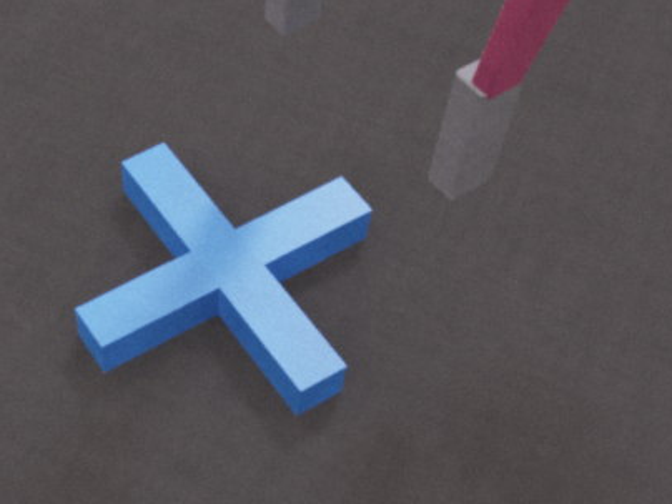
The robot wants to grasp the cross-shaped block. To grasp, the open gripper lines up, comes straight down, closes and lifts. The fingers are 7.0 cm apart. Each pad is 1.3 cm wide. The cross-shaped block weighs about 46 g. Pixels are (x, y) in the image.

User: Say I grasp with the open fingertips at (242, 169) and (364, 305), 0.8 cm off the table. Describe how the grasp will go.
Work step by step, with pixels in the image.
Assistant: Way in: clear.
The fingers overlap it by 0.7 cm from their tips.
Width at the pads: 1.6 cm
Once gripped, the pads press on it head-on.
Weight: about 46 g
Center of mass: (226, 271), 3.0 cm horizontally from the middle of where it's gripped
The pads can hold that.
Answer: It's held firmly, and lifts cleanly.
